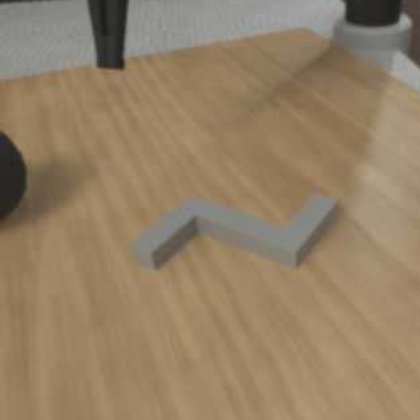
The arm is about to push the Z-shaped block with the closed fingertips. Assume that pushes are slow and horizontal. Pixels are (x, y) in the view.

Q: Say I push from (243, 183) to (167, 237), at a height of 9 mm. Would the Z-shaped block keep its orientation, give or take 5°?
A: No.
